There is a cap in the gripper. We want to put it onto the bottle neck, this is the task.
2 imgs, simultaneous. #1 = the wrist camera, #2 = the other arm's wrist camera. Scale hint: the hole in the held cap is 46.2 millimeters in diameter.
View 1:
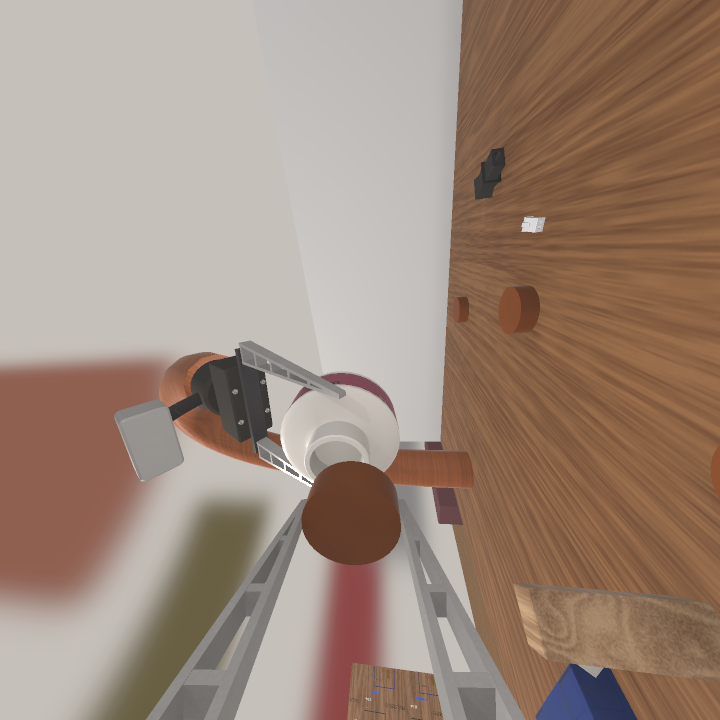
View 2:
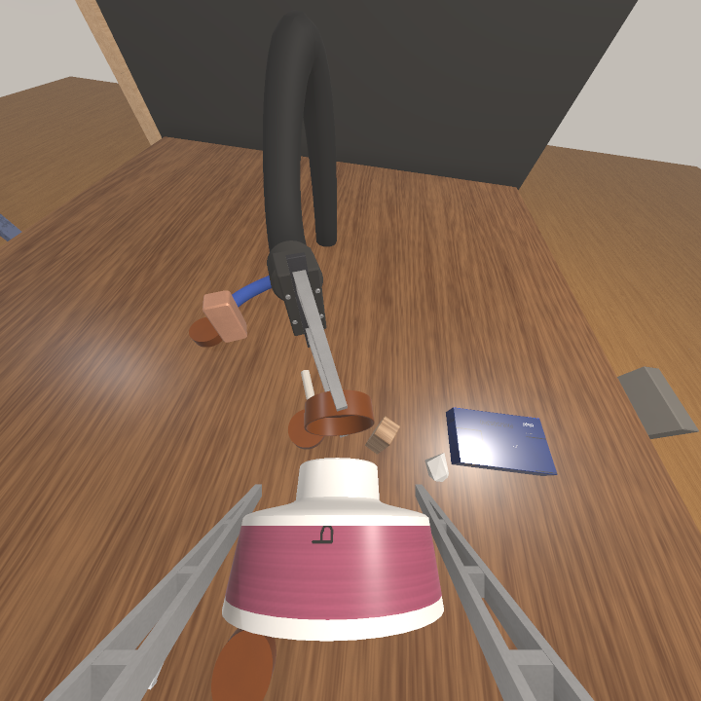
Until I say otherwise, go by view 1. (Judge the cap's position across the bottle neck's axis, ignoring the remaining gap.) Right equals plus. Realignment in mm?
-12.1 mm
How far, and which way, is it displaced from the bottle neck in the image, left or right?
12.1 mm right
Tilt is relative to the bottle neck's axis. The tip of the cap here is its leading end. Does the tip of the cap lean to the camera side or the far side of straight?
It leans to the far side, by 5°.
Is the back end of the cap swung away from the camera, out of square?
No
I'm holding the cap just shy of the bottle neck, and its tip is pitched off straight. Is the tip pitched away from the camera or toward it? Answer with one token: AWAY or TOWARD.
AWAY
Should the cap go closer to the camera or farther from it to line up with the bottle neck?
Farther
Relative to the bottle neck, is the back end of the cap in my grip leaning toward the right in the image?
No
